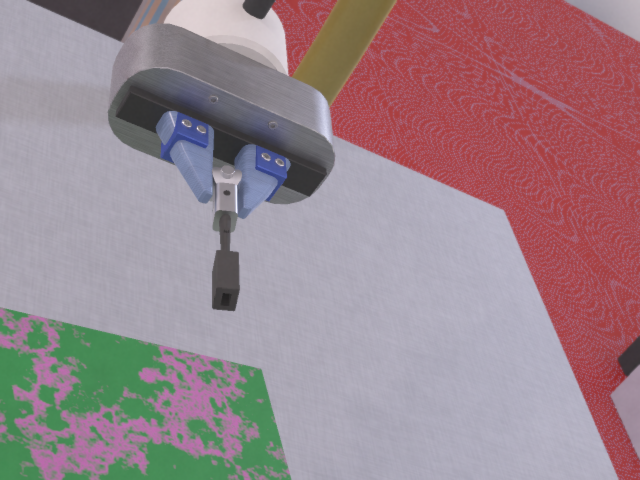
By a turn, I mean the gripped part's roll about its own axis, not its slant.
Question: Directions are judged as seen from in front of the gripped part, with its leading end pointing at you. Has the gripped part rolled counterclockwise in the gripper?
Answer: yes

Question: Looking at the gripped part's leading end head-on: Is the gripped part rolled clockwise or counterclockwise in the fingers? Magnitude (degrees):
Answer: counterclockwise, 20°

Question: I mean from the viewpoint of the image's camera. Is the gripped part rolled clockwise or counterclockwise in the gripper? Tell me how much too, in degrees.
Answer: counterclockwise, 20°
